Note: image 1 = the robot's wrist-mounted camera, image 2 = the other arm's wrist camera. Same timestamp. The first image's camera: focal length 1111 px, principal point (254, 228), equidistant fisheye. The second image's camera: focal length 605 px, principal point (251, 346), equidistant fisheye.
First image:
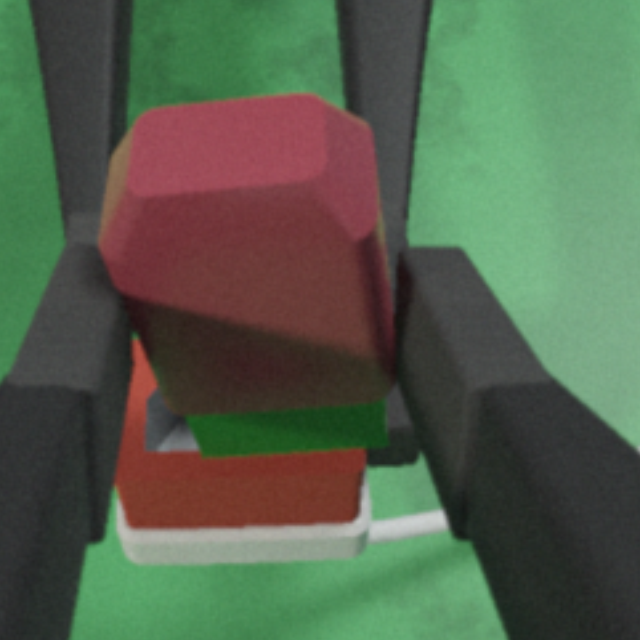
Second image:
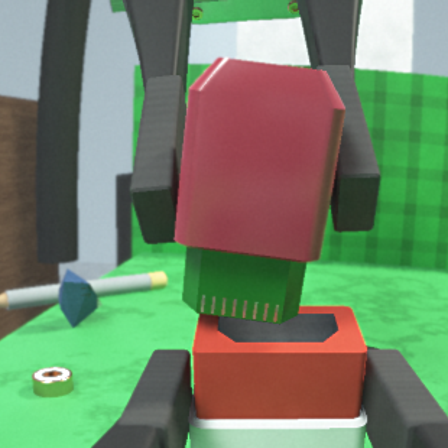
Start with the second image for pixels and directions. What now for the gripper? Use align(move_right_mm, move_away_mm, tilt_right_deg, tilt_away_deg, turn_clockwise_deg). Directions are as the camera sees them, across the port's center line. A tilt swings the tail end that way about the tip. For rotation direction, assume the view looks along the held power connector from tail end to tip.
align(7.6, -3.1, -7, 0, -2)
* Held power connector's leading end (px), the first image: (295, 410)
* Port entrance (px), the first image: (236, 404)
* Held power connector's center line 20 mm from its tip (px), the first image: (271, 317)
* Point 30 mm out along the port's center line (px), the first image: (222, 258)
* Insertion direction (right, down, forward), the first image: [0.04, 0.66, 0.75]
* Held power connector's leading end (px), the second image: (240, 306)
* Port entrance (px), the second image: (278, 327)
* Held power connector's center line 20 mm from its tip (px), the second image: (252, 209)
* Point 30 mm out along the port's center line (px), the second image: (280, 176)
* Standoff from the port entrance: 3 mm
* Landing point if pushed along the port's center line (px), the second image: (240, 320)
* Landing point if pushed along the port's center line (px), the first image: (295, 423)
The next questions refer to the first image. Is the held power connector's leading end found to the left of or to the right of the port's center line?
Right
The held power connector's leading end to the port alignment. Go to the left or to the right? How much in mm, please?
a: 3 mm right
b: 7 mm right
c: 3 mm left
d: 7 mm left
d
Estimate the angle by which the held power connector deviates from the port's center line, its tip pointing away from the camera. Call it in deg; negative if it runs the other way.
-1
